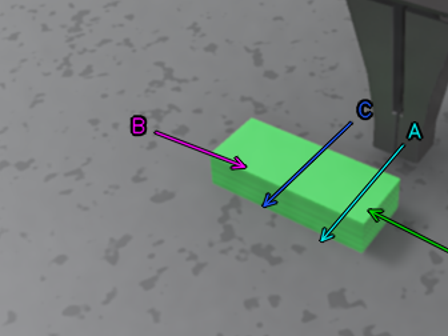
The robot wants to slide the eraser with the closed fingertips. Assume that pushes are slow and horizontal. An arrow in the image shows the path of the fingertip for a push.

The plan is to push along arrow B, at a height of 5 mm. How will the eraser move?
It slides along with almost no turn.
